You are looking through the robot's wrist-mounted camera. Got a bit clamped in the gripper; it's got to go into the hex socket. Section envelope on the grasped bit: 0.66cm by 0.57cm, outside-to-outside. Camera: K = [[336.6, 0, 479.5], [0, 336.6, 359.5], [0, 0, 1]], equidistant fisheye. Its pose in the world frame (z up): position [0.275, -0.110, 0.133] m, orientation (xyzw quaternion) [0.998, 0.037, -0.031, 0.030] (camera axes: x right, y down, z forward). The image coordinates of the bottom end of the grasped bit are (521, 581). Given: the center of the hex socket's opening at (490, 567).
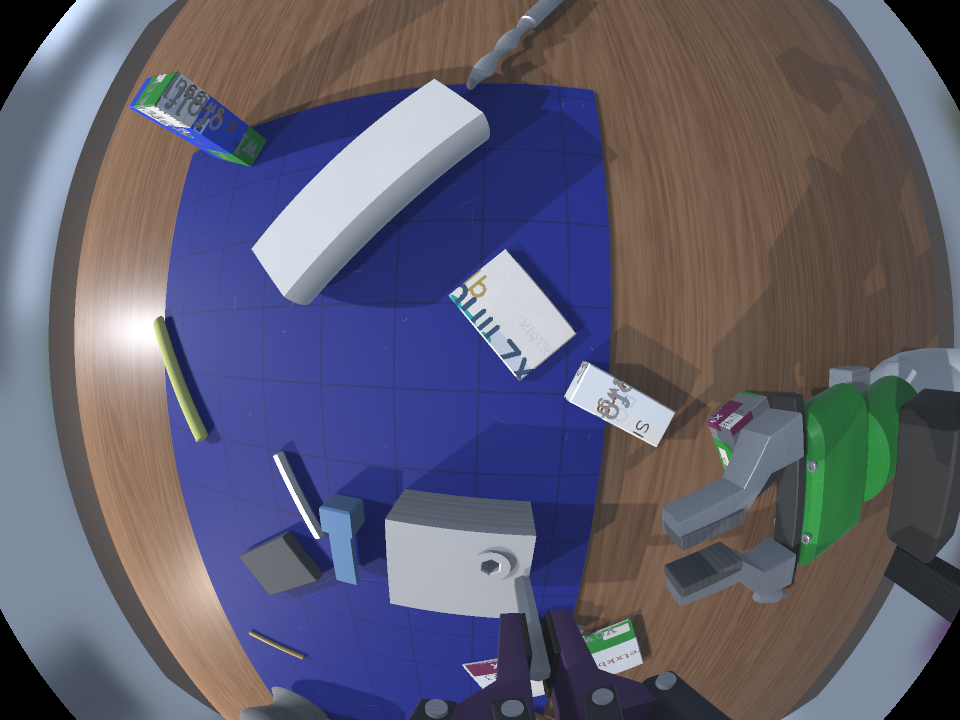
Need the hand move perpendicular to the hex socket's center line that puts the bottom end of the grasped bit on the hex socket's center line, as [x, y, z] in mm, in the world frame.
[-12.2, 5.8, 0.0]

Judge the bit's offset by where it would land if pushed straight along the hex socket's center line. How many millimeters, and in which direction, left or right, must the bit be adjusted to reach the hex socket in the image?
11.4 mm, left

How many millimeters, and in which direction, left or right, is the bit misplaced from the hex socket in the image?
11.4 mm, right

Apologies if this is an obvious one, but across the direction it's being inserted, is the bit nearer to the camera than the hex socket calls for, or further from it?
further

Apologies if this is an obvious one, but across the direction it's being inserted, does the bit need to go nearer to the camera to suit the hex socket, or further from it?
nearer

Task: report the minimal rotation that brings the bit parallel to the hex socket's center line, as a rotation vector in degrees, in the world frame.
[4, -3, 0]

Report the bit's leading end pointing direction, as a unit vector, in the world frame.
[-0.06, -0.06, -1.00]

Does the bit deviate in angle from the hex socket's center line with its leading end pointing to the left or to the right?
left

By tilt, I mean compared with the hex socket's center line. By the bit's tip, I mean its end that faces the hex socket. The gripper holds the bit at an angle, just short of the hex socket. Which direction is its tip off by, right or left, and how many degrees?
Left, 4 degrees

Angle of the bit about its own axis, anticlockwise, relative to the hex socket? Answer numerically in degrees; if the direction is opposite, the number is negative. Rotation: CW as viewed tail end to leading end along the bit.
+4

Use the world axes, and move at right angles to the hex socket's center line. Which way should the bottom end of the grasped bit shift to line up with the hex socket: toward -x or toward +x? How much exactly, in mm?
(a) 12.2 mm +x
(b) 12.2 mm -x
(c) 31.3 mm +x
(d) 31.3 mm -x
b

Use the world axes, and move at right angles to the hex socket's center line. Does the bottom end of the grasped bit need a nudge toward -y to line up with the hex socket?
no

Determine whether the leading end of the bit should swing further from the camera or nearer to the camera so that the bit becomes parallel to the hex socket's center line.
nearer

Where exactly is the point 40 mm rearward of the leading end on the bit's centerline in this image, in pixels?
(536, 657)

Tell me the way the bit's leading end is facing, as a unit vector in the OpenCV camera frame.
[0.00, 0.00, 1.00]

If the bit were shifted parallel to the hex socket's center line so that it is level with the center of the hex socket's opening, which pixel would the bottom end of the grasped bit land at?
(521, 580)
